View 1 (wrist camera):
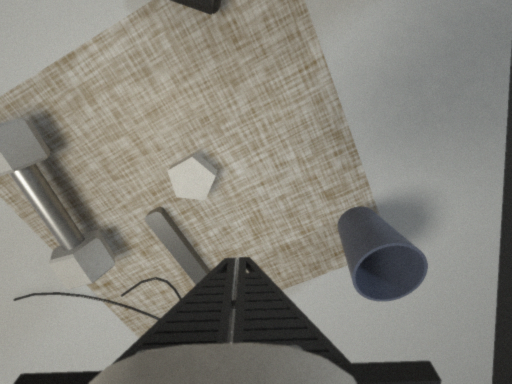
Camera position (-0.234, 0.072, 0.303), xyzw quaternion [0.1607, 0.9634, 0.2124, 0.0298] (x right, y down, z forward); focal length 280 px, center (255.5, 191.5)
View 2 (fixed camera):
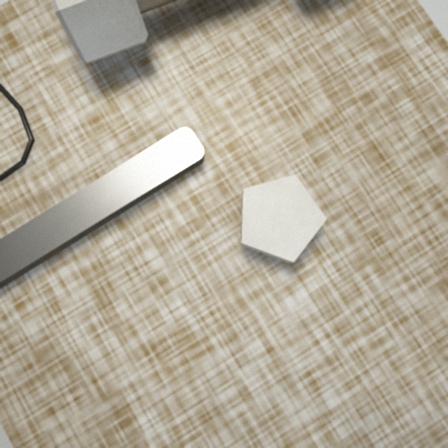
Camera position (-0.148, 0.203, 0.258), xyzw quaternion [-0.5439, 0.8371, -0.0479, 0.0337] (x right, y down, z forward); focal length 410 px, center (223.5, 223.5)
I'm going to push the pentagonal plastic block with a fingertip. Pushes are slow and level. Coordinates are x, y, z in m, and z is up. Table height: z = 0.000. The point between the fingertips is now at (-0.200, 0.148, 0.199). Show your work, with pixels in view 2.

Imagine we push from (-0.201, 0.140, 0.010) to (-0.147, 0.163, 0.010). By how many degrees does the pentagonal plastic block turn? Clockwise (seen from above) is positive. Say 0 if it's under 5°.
Center of mass: (278, 219)
Path: (359, 309) to (285, 243)
Looking along the push, its line passes 0.008 m left of the center of mass.
Pushing on the left turns it clockwise.
Answer: 8
